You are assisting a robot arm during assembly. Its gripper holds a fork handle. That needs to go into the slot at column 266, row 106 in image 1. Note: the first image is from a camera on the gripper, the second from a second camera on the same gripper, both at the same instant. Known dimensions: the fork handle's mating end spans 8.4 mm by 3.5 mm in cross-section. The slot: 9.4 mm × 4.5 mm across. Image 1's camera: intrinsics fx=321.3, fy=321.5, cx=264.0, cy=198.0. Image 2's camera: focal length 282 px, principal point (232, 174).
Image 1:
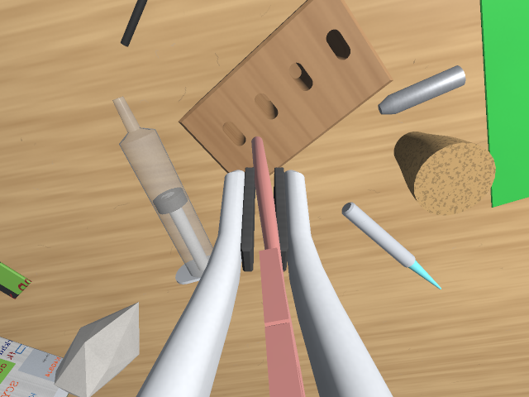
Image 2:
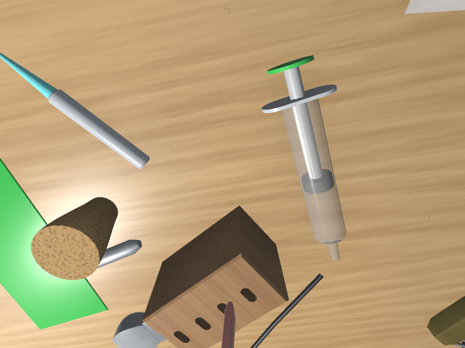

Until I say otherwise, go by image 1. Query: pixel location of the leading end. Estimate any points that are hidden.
(258, 145)
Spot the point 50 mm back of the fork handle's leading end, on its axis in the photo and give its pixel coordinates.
(269, 226)
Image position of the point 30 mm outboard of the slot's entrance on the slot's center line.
(267, 130)
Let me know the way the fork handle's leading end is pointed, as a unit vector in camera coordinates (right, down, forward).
[-0.06, -0.43, 0.90]
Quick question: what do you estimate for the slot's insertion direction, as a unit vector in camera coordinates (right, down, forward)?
[0.00, -0.45, 0.89]
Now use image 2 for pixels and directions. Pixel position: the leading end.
(230, 305)
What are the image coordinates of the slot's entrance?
(225, 309)
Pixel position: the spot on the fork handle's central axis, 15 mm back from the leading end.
(228, 338)
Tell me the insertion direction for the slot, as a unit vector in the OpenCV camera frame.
[0.00, -0.38, 0.93]
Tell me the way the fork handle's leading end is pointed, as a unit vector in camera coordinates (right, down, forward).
[0.06, -0.39, 0.92]
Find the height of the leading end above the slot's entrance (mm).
7.7 mm
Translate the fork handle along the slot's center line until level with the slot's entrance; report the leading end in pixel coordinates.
(231, 292)
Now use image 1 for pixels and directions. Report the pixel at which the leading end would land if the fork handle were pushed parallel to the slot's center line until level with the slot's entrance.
(258, 139)
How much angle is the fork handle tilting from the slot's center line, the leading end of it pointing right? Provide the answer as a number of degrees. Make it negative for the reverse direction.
-3
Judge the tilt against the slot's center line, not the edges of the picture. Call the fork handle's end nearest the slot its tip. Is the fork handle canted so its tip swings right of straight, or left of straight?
Left
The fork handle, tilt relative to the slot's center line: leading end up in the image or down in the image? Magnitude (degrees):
down, 1°
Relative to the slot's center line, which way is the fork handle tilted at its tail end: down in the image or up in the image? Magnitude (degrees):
up, 1°
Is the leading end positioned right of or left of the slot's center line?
left
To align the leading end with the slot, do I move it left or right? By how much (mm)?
right, 2.6 mm
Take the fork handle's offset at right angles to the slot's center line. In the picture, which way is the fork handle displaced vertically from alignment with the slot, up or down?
Down
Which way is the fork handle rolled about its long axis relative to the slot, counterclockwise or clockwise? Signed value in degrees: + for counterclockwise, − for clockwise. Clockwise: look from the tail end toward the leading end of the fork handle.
-30
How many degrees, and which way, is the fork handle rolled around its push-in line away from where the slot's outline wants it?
30° clockwise.
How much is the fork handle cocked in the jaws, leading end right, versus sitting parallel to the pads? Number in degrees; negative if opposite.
-3
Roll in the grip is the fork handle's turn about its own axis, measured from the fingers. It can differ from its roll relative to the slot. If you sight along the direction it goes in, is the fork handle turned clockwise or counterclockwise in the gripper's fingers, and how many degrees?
Counterclockwise, 10 degrees
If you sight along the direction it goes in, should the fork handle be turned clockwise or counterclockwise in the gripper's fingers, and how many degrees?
Clockwise, 10 degrees
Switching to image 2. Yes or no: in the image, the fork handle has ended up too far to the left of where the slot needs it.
No
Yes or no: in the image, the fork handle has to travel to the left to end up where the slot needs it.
Yes
